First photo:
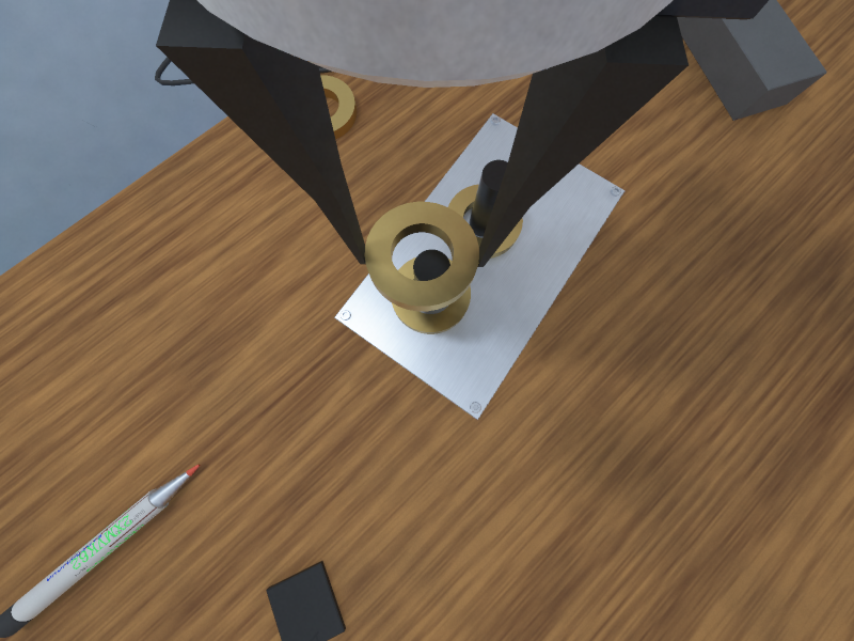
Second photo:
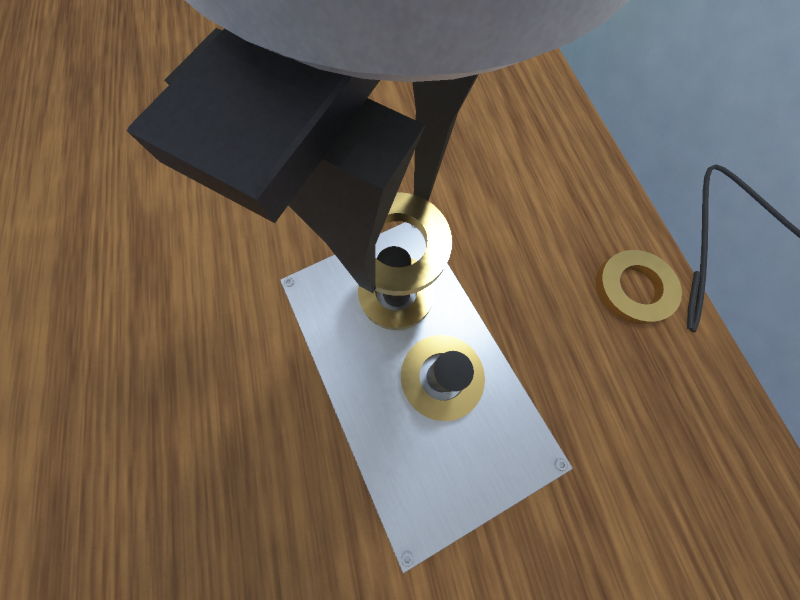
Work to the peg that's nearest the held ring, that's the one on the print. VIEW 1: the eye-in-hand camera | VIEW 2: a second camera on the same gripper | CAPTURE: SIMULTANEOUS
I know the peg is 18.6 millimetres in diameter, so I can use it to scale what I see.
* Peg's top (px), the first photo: [431, 266]
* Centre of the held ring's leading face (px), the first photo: [422, 259]
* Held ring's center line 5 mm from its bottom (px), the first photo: [422, 254]
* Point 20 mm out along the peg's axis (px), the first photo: [432, 250]
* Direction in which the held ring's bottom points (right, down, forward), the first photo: [-0.02, 0.26, 0.97]
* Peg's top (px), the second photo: [393, 262]
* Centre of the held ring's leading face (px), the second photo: [397, 246]
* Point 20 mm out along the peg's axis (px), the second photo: [392, 243]
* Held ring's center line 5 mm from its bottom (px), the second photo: [398, 242]
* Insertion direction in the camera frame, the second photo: [0.02, 0.30, 0.95]
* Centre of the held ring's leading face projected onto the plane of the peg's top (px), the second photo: [398, 254]
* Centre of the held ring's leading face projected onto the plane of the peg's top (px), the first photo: [422, 266]

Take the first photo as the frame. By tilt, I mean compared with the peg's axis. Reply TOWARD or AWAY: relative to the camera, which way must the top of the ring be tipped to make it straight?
TOWARD

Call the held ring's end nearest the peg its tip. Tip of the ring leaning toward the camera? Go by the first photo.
Yes

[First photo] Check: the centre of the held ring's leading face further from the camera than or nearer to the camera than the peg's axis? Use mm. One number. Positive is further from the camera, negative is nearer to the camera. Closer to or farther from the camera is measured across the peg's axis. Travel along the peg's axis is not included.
0.1

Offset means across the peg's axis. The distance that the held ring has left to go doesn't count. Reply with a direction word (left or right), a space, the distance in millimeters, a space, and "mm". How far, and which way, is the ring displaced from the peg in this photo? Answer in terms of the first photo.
left 4.8 mm
